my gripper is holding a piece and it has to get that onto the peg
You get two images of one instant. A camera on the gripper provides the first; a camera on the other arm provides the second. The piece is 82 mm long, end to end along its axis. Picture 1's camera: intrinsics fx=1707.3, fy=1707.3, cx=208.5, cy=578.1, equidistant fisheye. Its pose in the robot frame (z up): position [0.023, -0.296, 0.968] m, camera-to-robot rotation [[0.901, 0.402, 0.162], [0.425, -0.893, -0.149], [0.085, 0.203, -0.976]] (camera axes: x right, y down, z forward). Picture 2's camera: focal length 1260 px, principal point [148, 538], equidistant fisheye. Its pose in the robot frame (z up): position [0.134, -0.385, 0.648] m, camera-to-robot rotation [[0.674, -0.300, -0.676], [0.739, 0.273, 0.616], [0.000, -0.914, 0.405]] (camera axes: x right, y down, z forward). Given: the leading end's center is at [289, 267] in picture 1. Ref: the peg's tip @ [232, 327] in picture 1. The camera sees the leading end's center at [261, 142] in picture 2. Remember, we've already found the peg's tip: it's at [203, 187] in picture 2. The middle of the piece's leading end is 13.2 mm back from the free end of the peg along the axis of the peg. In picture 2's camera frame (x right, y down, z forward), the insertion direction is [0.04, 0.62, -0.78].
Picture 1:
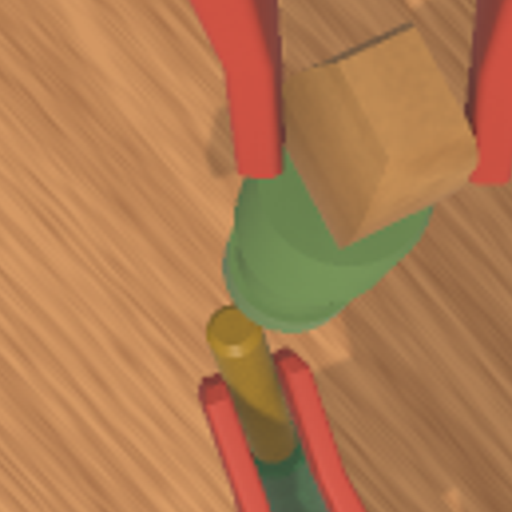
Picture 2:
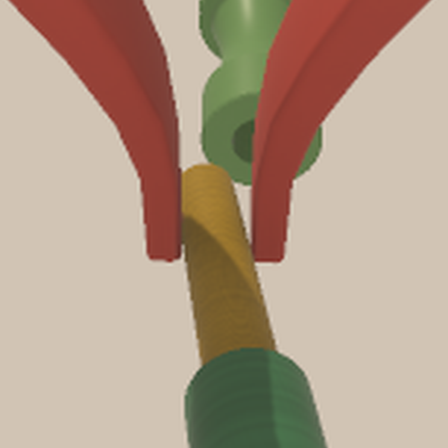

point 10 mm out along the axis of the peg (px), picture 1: [222, 298]
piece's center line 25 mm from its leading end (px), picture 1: [313, 230]
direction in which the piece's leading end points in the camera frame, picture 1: [-0.06, -0.02, 1.00]
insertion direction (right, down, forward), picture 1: [0.14, 0.22, 0.97]
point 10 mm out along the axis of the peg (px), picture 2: [197, 158]
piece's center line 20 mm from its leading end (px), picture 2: [258, 59]
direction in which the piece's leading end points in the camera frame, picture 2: [-0.04, 0.83, -0.56]
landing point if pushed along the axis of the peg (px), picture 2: [274, 179]
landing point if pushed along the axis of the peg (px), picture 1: [299, 307]
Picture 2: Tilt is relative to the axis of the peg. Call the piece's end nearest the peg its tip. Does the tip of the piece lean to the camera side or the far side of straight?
It leans to the far side, by 15°.
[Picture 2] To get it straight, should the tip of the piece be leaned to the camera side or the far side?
Lean it 15° to the camera side.
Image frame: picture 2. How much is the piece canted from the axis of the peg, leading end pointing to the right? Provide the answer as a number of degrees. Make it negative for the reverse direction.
-9
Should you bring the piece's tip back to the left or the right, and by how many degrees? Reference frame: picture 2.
The right, 9°
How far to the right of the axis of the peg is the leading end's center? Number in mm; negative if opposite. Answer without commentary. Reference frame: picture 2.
+8.8
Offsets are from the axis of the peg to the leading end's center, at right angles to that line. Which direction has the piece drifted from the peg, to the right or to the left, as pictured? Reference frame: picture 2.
It has drifted to the right.
